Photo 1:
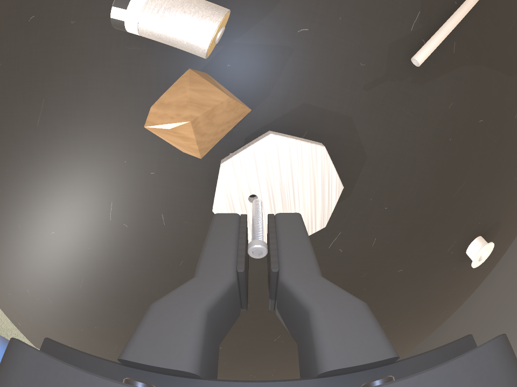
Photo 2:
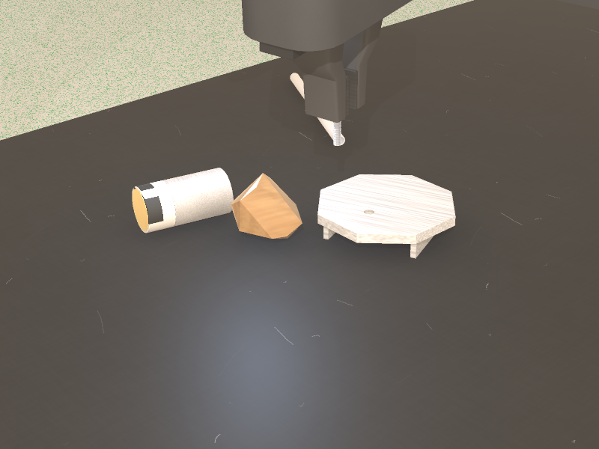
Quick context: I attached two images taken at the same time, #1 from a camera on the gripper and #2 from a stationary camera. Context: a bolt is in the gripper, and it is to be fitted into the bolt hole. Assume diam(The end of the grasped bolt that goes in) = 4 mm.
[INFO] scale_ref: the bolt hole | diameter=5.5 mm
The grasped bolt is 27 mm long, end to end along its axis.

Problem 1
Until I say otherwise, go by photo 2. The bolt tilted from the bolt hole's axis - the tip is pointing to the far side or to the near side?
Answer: Far side

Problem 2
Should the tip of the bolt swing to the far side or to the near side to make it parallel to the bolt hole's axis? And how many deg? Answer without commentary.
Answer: 6 degrees to the near side

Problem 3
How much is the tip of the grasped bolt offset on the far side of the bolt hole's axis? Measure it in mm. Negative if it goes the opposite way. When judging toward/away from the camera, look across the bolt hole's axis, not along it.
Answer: +10.0

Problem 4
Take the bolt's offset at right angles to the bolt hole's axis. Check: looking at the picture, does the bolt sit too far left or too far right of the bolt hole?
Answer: Too far left

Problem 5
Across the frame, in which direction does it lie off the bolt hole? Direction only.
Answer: left
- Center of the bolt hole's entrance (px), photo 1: [253, 198]
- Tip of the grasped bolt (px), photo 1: [257, 202]
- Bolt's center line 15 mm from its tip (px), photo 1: [257, 228]
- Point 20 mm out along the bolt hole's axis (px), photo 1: [256, 220]
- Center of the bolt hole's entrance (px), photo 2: [369, 212]
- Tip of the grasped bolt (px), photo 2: [337, 144]
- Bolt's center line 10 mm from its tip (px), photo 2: [337, 127]
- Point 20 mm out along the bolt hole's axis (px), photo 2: [369, 177]
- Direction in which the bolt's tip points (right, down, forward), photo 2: [0.02, 0.84, 0.55]
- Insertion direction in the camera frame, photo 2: [0.02, 0.89, 0.46]
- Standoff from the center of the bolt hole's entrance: 34.2 mm
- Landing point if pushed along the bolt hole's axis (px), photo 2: [337, 203]
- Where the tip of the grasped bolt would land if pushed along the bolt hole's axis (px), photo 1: [251, 166]
